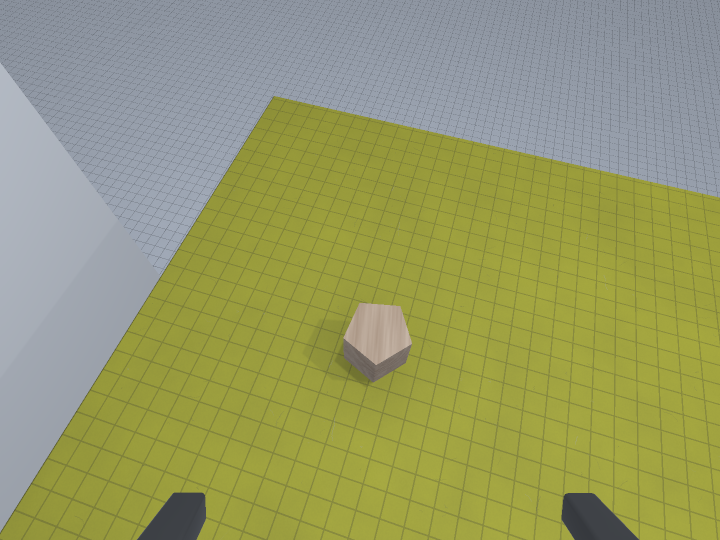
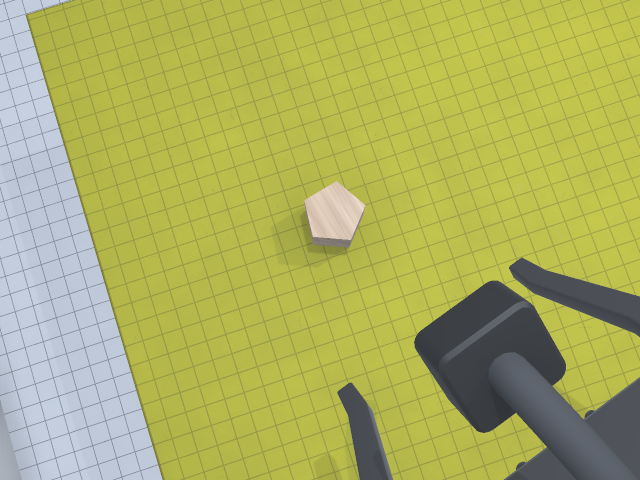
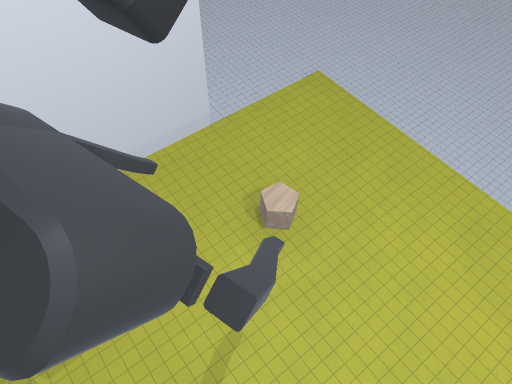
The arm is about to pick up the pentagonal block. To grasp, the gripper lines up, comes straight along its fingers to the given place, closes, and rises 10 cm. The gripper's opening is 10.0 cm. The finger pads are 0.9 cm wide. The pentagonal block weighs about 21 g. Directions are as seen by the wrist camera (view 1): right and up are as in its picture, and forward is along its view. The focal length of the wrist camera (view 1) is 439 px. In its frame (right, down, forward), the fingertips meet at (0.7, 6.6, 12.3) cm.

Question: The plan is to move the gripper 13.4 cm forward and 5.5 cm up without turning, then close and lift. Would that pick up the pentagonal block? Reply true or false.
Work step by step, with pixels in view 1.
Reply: Open fingertips: (287, 287) and (457, 289)
Their height above the table: 4.3 cm
Way in: clear.
Between the pads: nothing. They close 1.0 cm to the side of it.
Answer: false

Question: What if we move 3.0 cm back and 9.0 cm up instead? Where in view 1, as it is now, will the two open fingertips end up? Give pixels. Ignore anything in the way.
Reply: (154, 156) and (628, 164)

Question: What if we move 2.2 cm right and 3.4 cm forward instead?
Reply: (301, 455) and (579, 456)

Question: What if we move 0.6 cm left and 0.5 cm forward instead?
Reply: (189, 497) and (532, 498)

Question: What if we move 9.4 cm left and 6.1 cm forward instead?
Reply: (32, 427) and (272, 428)
